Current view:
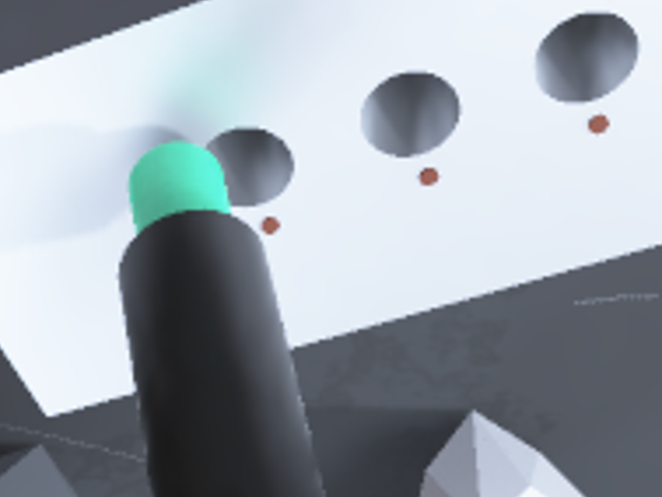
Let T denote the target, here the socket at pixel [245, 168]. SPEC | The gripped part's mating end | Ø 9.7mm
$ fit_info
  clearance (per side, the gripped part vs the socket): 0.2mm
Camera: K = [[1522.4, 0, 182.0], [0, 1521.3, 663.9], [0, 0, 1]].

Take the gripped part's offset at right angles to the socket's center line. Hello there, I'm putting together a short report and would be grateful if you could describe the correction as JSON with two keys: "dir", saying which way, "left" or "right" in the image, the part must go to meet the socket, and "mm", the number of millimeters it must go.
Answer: {"dir": "right", "mm": 7.3}
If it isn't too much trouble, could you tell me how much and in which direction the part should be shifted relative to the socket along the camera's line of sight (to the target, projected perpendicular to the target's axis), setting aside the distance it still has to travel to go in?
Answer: 1.2 mm away from the camera
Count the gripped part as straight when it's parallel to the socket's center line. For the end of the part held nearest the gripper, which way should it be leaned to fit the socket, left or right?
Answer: left
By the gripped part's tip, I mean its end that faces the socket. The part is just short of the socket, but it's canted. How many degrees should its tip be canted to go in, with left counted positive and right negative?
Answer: -7°
